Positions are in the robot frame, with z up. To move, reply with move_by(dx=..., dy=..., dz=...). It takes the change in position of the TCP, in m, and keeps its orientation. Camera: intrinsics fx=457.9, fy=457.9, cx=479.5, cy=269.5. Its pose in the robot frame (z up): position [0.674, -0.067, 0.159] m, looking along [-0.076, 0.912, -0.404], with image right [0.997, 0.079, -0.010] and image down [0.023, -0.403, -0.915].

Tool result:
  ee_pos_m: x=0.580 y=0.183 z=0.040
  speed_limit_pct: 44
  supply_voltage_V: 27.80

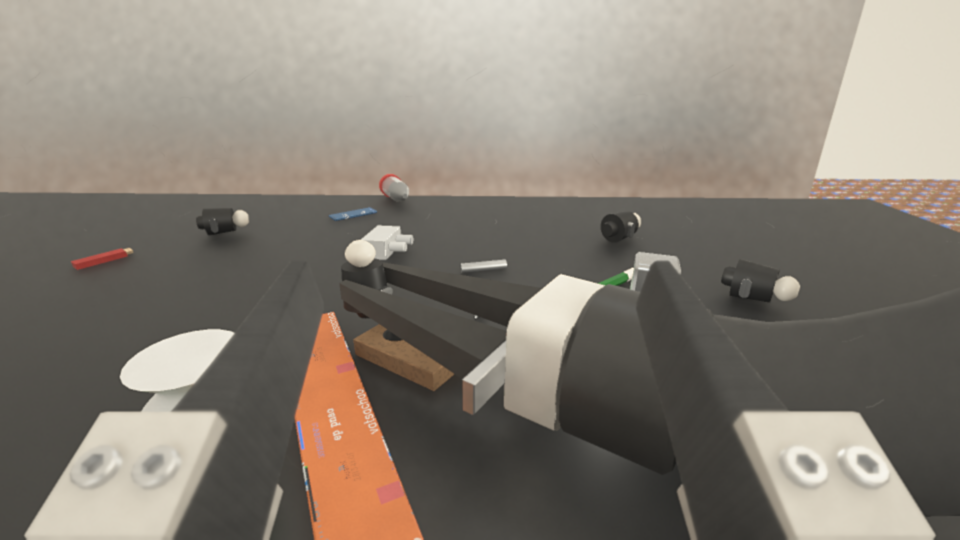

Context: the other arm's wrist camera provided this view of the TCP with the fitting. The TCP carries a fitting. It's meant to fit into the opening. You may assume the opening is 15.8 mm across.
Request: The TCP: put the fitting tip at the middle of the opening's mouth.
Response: move_by(dx=0.021, dy=-0.013, dz=-0.006)
